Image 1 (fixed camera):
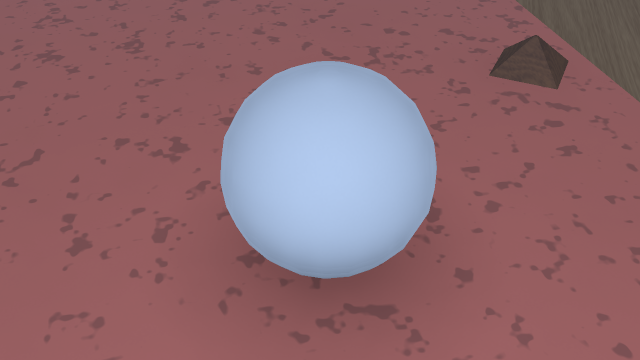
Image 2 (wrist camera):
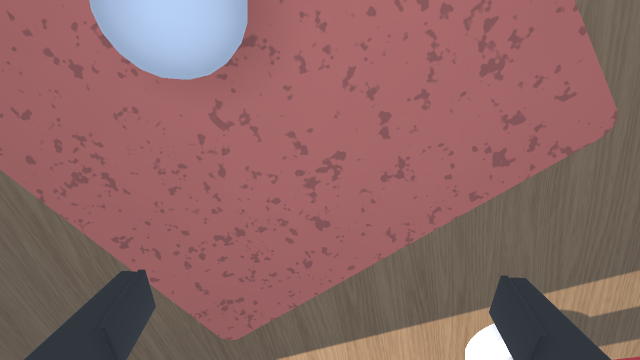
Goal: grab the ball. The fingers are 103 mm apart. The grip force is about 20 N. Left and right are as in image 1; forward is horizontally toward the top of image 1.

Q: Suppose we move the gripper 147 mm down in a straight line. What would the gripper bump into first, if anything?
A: Nothing
